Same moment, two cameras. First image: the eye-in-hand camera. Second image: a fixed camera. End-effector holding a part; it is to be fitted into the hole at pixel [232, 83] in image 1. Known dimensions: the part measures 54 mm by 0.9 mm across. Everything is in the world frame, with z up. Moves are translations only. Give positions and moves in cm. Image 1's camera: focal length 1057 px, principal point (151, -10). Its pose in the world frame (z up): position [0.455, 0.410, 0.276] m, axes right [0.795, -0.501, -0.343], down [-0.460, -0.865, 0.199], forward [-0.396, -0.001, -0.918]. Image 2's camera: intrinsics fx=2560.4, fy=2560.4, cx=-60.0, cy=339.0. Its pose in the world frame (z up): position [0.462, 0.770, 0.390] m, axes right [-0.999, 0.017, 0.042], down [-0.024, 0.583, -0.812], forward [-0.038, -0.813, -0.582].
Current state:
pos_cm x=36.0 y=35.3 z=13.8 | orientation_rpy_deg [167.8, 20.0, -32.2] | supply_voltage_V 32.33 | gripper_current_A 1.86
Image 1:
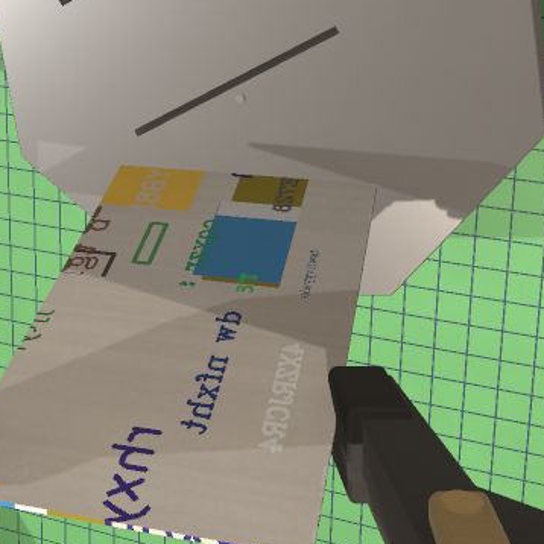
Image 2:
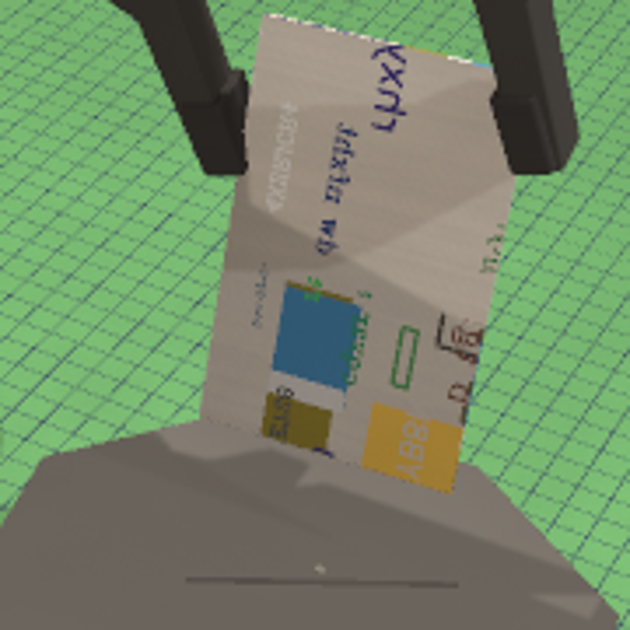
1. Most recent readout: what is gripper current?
1.86 A
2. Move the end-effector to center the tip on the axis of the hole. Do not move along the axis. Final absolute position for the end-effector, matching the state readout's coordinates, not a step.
x=36.0 y=36.9 z=13.8
